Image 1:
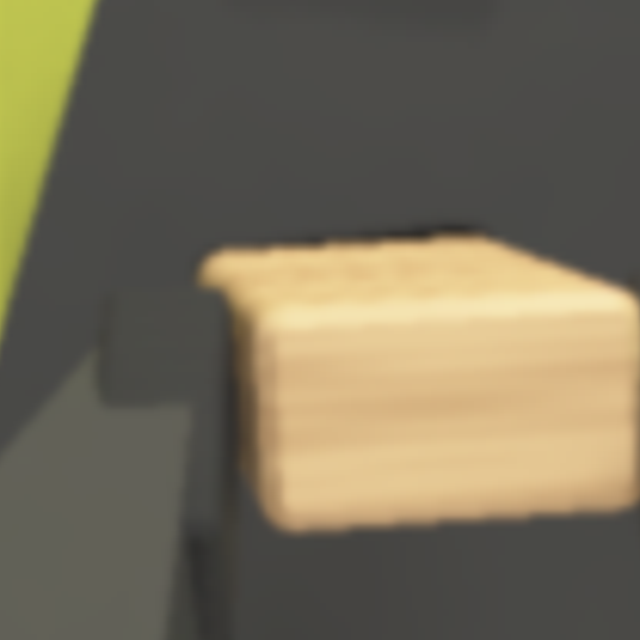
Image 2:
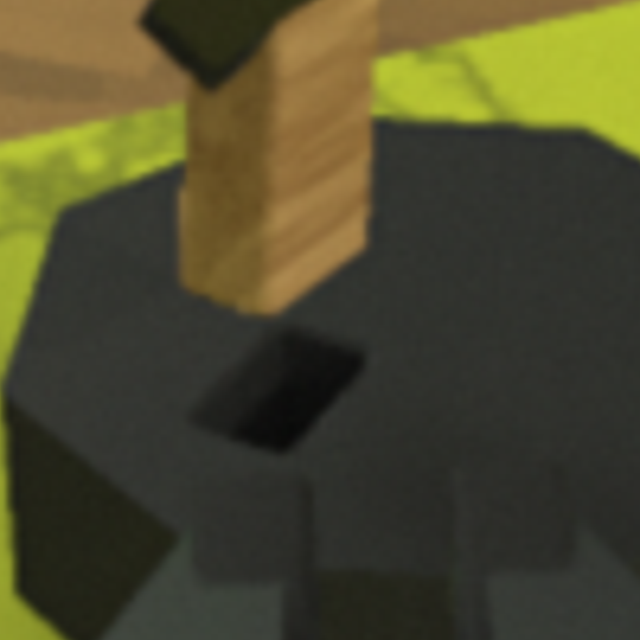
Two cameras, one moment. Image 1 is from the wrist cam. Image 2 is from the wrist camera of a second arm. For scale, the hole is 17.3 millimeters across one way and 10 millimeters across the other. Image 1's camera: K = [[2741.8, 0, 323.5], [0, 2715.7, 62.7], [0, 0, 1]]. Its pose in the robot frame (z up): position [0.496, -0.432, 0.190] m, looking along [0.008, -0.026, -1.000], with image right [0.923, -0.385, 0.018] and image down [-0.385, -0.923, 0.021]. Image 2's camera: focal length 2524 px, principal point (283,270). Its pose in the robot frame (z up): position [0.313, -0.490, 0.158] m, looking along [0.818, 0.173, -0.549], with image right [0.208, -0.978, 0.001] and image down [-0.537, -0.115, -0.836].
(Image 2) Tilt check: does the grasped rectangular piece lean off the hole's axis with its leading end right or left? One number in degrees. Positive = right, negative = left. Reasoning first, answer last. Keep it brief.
Leading end at (274,270)
20 mm back along its center line: (283,60)
If it were straight, that would be at (274,69)
The difference has a component of 8.4 px right
At about 11.98 px/mm, that's 8.4 / 11.98 = 0.7 mm
Its back end leans asin(0.7 / 20) = 2° that way, so its leading end points left
=> -2
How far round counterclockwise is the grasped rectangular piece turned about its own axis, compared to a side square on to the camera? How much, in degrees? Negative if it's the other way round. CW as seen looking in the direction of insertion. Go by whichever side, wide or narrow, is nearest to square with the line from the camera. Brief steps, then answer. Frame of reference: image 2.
Across its leading end, its midline runs from (236,258) to (313,283)
Square to the camera, that would run from (229,268) to (320,272)
So it's rolled about 31° clockwise
=> -31
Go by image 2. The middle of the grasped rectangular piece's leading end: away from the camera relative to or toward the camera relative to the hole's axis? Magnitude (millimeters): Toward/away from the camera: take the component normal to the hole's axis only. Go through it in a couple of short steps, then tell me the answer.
Leading end at (274,270), hole at (283,385)
Gap along the axis ≈ 12.1 mm
Pushed straight in, it lands at (274,383)
Its miss has a component of 2.5 px away from the camera
Scale that way ≈ 6.51 px/mm
Offset = 2.5 / 6.51 = 0.4 mm
=> away, 0.4 mm
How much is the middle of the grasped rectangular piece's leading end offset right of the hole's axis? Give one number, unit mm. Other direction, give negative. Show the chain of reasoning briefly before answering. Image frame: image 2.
Leading end at (274,270), hole at (283,385)
Gap along the axis ≈ 12.1 mm
Pushed straight in, it lands at (274,383)
Its miss has a component of 8.8 px left
Scale that way ≈ 11.1 px/mm
Offset = 8.8 / 11.1 = 0.8 mm
=> -0.8
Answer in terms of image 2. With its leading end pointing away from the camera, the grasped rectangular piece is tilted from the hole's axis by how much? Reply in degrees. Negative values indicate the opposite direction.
-5
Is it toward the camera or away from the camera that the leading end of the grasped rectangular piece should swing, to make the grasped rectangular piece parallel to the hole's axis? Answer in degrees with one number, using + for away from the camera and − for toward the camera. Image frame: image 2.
5
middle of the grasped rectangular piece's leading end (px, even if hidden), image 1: (352,330)
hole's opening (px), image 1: (349,320)
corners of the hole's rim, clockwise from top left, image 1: (197,256), (482,223), (501,385), (216,418)
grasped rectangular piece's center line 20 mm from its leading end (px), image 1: (403,369)
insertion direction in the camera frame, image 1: [-0.02, -0.02, 1.00]
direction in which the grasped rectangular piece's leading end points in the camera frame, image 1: [-0.11, 0.00, 0.99]
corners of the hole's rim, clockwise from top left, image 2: (280,322), (376,351), (287,453), (187,420)
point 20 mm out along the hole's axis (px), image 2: (283,196)
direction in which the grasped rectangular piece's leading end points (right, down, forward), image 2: [-0.04, 0.88, 0.47]
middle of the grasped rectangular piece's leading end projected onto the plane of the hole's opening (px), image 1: (347,306)
